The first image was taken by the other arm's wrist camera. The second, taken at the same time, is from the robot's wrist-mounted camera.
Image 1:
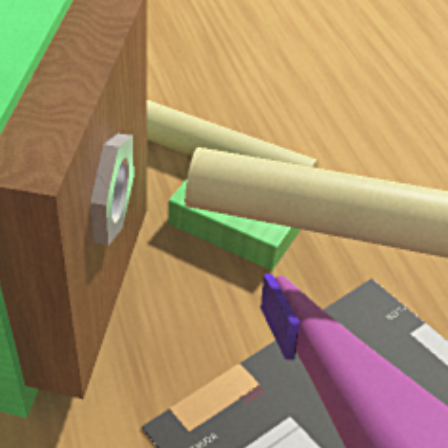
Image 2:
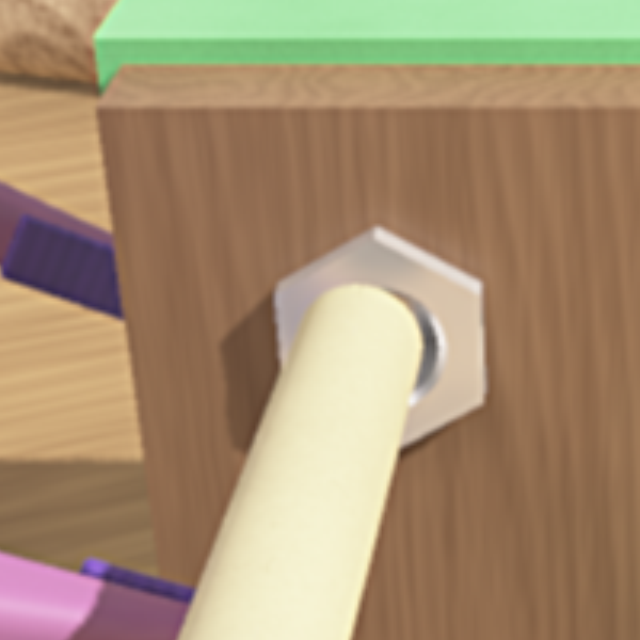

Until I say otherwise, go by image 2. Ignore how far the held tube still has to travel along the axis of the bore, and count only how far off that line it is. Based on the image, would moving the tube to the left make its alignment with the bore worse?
Yes

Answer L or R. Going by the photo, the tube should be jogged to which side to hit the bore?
R

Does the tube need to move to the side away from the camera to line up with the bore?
Yes

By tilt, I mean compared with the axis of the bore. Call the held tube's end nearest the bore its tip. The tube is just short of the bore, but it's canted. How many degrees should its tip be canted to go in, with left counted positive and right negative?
+2°

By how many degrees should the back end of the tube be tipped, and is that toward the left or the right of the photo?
2°, toward the right.

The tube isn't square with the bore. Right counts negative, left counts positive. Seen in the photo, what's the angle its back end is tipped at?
2°
